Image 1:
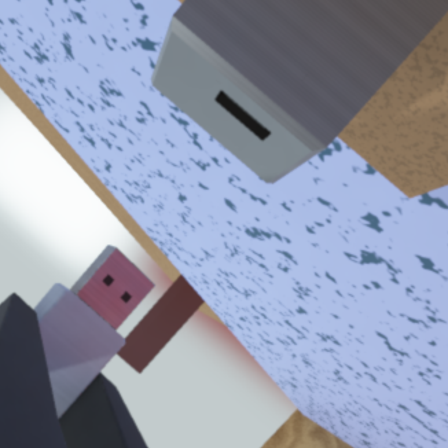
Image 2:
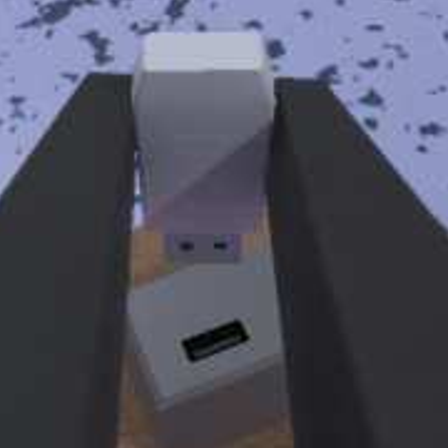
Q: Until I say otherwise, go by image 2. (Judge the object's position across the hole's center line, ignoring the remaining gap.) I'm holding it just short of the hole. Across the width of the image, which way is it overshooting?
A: To the left.
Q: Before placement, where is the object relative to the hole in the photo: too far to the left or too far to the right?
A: It's too far to the left.
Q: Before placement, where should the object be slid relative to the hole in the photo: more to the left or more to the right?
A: It should be slid more to the right.
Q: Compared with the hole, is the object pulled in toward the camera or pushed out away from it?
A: Pulled in
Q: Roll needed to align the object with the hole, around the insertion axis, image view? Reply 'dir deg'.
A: ccw 22.9
